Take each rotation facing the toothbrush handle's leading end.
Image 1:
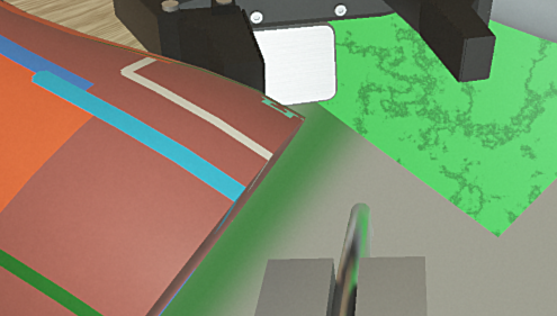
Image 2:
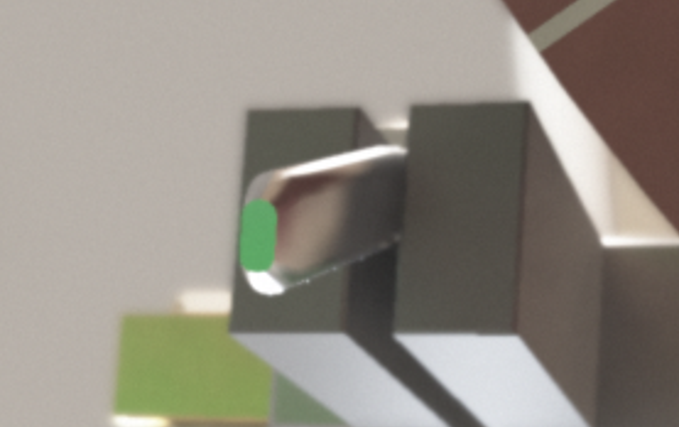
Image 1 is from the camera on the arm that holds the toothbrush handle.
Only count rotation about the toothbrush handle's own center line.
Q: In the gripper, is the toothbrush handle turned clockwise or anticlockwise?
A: clockwise
